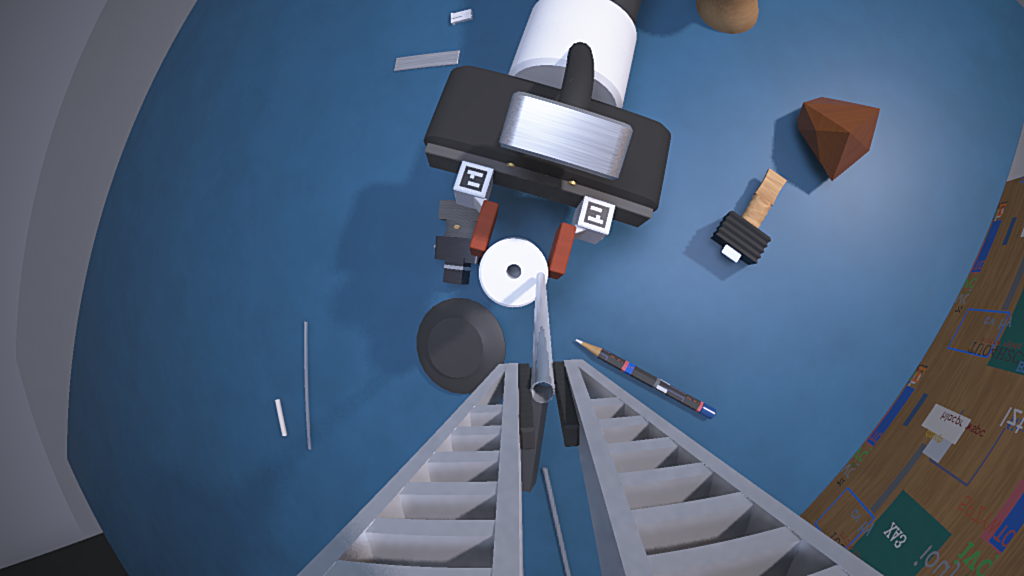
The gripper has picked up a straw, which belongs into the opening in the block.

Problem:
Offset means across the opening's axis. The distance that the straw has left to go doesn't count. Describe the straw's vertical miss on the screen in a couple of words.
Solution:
Too far down
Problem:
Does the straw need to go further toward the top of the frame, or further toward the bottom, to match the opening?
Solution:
Further toward the top
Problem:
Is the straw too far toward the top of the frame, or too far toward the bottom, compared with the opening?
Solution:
Too far toward the bottom
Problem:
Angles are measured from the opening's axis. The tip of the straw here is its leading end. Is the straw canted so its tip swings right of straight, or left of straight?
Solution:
Right
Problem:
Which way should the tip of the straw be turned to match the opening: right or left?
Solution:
Left
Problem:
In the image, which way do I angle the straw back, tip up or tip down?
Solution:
Tip down
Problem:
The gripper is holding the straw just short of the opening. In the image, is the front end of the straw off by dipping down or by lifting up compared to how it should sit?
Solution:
up
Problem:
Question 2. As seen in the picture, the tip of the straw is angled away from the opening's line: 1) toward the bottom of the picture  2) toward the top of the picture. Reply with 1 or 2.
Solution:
2
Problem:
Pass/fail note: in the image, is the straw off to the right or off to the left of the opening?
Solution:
Off to the right
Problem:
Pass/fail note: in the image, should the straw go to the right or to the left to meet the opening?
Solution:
To the left
